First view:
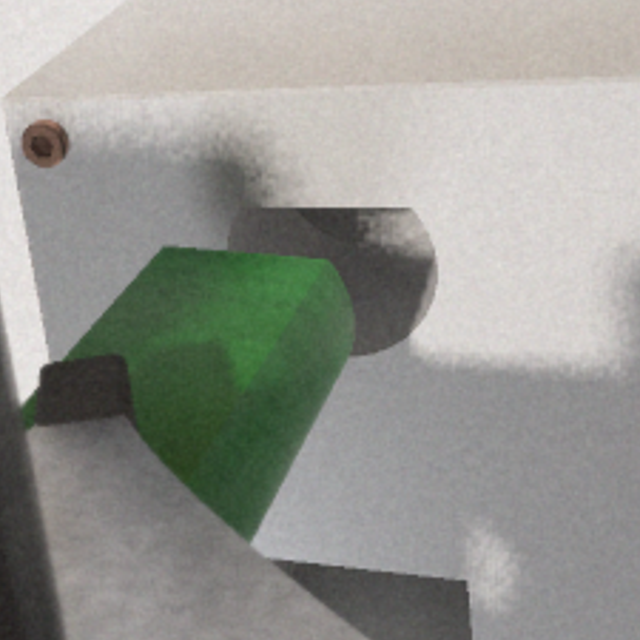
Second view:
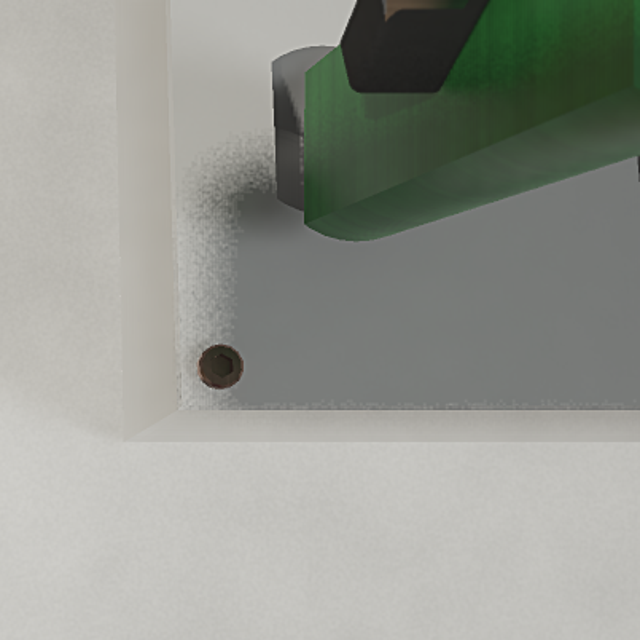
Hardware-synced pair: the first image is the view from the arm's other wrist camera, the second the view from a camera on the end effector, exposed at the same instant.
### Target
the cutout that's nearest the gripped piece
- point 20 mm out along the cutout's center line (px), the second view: [384, 64]
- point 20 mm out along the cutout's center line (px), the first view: [294, 356]
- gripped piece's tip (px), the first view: [250, 306]
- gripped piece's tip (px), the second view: [356, 149]
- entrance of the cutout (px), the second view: [326, 129]
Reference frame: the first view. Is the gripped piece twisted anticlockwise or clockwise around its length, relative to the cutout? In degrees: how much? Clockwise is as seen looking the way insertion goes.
0°
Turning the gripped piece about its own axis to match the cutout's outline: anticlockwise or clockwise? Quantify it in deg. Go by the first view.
0°
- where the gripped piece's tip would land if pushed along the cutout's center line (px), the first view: [271, 261]
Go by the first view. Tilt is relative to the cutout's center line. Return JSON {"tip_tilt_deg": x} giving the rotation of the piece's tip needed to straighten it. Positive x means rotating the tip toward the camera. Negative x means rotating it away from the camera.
{"tip_tilt_deg": -6}
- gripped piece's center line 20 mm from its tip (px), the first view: [174, 415]
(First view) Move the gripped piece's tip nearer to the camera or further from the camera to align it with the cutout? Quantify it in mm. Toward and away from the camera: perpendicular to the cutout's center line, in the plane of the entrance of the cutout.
nearer, 2.8 mm
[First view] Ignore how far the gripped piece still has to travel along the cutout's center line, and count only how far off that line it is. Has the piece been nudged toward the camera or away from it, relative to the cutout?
Away from it
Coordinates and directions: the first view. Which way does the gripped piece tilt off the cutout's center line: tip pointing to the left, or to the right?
right
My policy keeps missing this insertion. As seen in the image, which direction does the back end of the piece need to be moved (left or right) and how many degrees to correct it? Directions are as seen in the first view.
Right, 6 degrees
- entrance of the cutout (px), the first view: [329, 264]
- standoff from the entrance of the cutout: 10.5 mm
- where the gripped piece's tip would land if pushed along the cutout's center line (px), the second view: [327, 177]
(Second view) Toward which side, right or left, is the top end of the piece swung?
right
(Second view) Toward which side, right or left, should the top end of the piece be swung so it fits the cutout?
left
